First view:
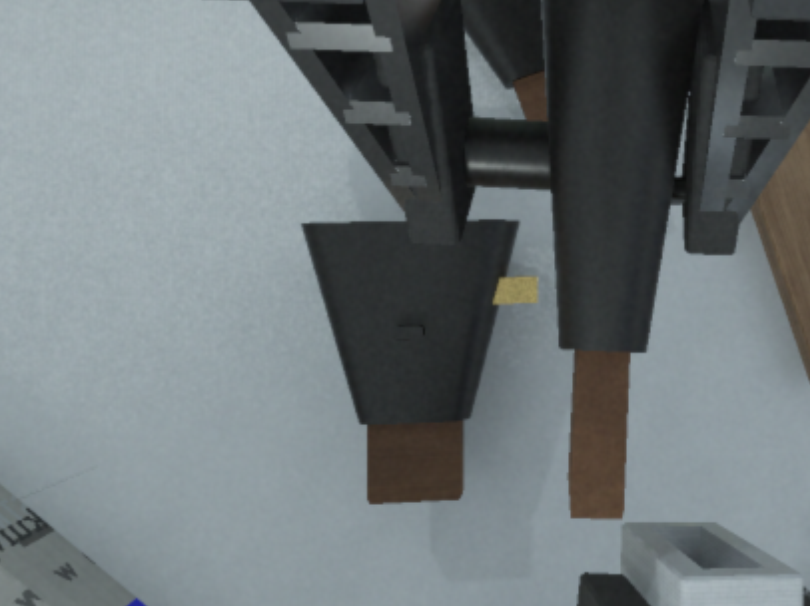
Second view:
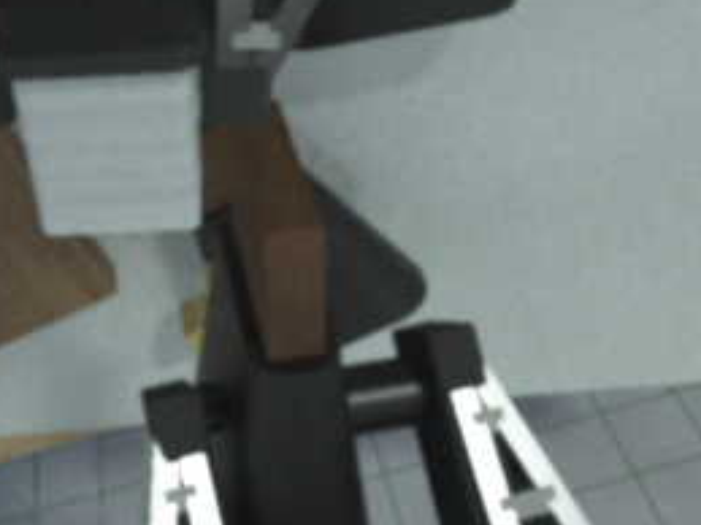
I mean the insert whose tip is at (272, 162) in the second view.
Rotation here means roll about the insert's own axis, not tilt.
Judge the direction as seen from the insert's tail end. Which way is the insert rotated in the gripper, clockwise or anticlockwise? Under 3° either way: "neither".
anticlockwise

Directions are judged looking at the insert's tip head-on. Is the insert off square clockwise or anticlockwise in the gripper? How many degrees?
clockwise, 4.7°

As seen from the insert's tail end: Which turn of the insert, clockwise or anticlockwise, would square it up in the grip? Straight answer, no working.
clockwise
